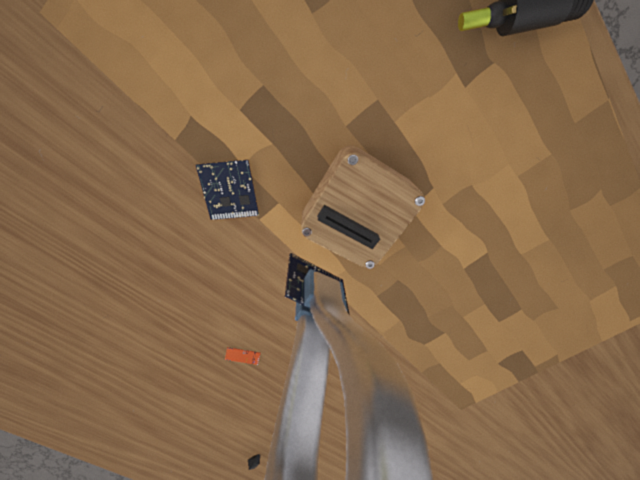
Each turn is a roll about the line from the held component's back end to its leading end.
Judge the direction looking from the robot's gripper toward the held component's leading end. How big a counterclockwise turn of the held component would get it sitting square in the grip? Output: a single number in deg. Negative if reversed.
+3.9
